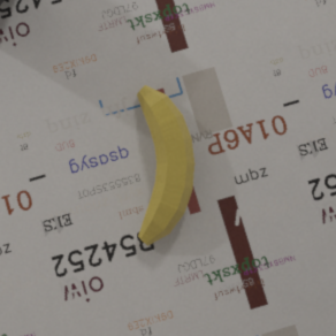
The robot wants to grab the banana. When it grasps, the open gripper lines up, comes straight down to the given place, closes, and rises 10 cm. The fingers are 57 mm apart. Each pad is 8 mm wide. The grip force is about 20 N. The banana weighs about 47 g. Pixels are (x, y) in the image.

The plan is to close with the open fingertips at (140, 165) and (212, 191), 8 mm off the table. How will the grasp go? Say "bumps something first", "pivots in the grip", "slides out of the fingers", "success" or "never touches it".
success
